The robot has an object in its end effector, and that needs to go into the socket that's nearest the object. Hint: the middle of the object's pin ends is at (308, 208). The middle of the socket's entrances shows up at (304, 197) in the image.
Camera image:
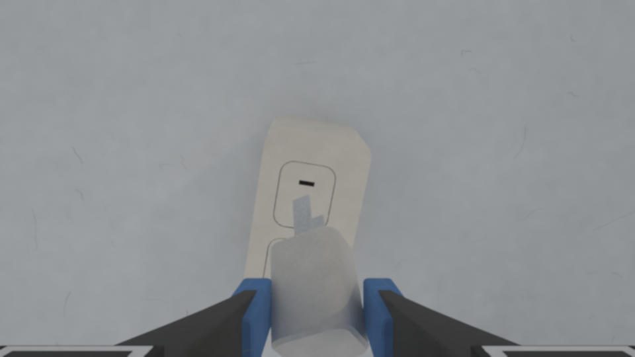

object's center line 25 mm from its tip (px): (313, 265)
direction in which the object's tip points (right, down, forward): [-0.08, -0.71, 0.70]
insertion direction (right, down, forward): [-0.04, -0.26, 0.96]
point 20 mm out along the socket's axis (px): (304, 212)
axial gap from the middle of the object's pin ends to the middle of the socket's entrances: 31.6 mm
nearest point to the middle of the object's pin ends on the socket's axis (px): (305, 222)
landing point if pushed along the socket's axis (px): (307, 184)
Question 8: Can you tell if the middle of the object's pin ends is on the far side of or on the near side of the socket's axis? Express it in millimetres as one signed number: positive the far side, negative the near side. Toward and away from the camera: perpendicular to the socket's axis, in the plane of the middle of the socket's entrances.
-5.7
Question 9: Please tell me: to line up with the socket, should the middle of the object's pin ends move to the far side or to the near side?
far side
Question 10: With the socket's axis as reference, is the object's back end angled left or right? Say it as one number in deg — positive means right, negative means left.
1.5
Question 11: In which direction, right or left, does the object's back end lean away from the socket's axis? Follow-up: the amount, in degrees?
1.5 degrees right
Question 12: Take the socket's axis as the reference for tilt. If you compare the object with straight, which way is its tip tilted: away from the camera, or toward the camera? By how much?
Toward the camera, 30.1 degrees
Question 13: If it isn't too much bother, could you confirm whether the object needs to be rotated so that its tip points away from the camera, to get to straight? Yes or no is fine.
Yes
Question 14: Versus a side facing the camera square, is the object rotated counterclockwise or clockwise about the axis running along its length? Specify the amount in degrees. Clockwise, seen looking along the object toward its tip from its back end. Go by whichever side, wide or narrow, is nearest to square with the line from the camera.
22.0 degrees counterclockwise
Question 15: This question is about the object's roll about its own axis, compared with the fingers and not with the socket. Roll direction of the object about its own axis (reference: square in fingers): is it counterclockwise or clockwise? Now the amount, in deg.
24.5 degrees counterclockwise
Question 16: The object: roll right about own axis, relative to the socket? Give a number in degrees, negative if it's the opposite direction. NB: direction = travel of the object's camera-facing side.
-36.5
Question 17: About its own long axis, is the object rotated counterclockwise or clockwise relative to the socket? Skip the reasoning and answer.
counterclockwise
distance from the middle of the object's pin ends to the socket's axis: 5.9 mm
